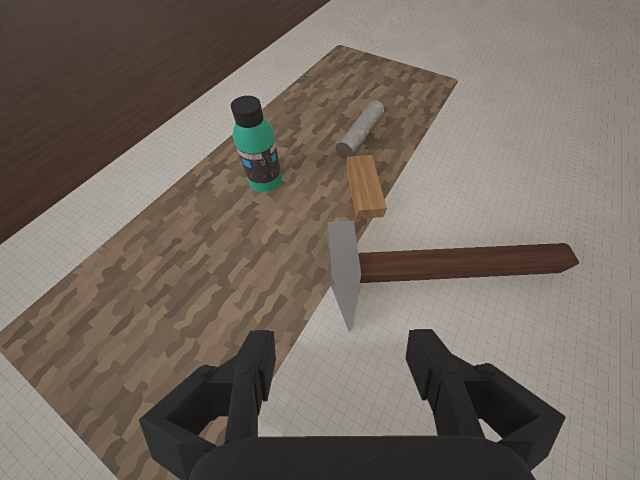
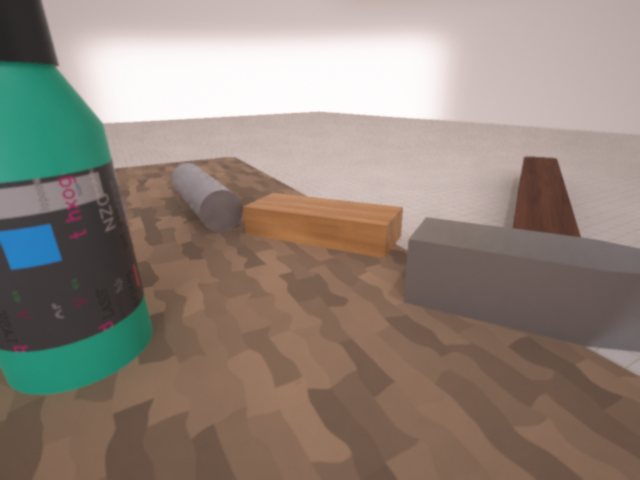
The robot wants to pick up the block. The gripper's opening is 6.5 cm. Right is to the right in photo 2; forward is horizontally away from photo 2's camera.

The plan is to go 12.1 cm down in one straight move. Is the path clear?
No
